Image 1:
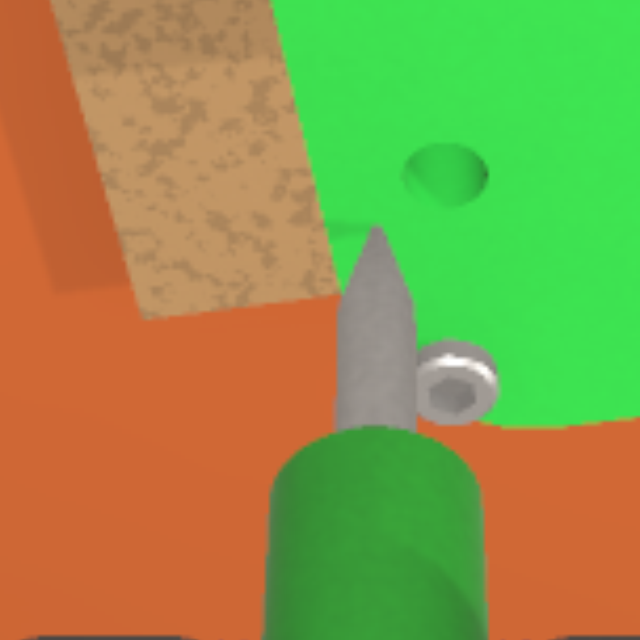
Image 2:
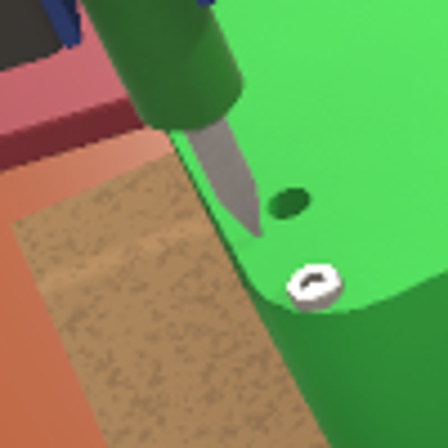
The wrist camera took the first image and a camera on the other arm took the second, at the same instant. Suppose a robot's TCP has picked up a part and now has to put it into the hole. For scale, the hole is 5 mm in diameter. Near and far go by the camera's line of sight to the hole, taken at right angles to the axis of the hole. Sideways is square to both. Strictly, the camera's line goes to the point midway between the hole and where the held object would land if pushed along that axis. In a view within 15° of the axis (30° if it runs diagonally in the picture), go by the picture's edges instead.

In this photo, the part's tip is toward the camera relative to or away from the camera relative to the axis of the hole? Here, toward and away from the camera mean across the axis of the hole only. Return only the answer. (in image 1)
Away
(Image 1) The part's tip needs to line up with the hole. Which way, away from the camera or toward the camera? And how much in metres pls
0.0038 m toward
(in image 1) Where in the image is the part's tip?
x=377, y=228
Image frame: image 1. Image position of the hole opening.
x=445, y=175
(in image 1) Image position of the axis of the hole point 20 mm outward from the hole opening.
x=453, y=441
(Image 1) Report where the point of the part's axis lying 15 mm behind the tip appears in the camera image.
x=376, y=423
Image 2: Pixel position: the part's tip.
x=258, y=236
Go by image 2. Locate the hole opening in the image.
x=288, y=203
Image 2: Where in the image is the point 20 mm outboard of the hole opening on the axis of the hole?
x=225, y=65
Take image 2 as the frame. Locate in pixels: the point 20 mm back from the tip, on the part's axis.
x=192, y=98
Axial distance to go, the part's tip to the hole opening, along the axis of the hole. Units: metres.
0.0002 m
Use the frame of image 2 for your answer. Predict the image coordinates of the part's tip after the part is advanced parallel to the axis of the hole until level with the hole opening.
x=259, y=237
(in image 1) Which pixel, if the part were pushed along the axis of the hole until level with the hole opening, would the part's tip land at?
x=377, y=226
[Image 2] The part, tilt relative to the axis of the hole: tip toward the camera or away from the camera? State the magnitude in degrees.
0°
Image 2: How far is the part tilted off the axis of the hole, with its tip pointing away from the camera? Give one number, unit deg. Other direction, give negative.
0
